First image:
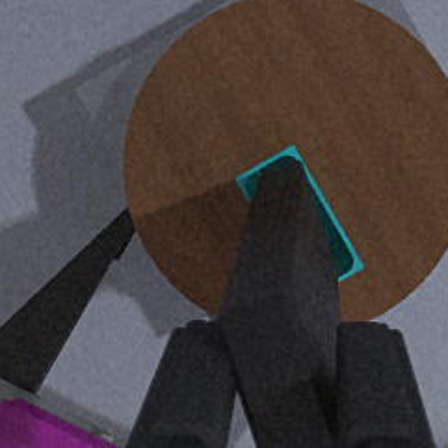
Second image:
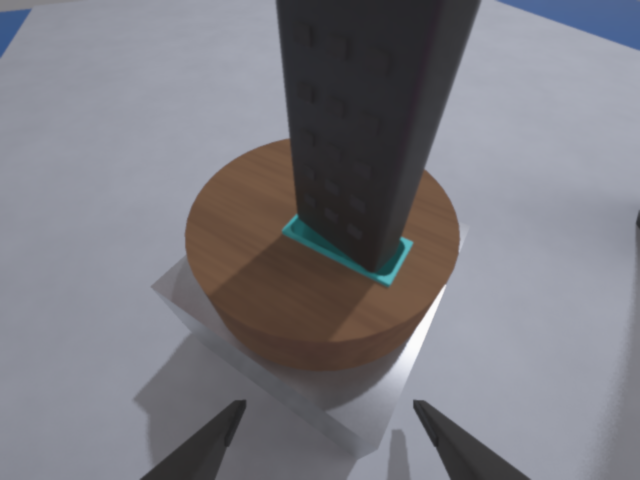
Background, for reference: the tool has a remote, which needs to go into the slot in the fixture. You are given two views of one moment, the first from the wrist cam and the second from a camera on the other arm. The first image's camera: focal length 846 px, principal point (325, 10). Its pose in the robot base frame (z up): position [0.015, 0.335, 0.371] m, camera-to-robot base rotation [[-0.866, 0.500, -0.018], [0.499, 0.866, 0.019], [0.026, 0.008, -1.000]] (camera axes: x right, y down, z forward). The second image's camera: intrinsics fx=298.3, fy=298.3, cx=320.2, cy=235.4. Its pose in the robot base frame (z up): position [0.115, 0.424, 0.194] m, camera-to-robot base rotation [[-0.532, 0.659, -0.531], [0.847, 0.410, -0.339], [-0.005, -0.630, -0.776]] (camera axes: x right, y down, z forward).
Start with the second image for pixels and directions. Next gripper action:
Roll the remote 12° counterclockwise, as seen from its rear end. Then guide it straight in.
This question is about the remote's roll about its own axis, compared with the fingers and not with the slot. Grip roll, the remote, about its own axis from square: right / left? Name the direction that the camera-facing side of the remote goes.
right
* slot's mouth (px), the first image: (299, 223)
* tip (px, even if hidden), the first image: (297, 221)
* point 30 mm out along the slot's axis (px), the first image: (298, 251)
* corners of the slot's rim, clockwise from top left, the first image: (240, 180), (291, 150), (358, 266), (307, 295)
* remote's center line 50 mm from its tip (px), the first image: (294, 276)
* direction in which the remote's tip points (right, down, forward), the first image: [-0.01, -0.03, 1.00]
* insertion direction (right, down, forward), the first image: [-0.03, -0.01, 1.00]
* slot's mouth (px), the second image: (346, 236)
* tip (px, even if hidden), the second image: (344, 234)
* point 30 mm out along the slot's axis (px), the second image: (352, 172)
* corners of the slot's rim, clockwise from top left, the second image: (312, 200), (408, 243), (387, 280), (286, 229)
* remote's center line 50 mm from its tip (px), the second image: (356, 107)
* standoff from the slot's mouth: 0.5 mm
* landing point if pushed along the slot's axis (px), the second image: (344, 235)
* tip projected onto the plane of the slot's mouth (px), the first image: (297, 221)
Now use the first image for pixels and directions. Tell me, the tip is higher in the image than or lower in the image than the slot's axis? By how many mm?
higher, 0.6 mm
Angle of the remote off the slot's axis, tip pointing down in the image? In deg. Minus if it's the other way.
-1
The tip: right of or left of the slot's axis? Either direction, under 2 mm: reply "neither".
neither
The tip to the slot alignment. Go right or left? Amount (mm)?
right, 0.5 mm
